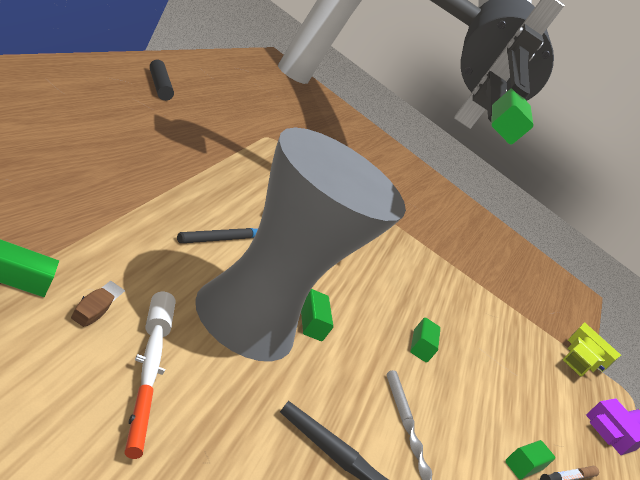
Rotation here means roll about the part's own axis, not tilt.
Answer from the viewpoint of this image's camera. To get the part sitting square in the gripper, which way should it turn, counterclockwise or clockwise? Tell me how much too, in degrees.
11.8 deg counterclockwise
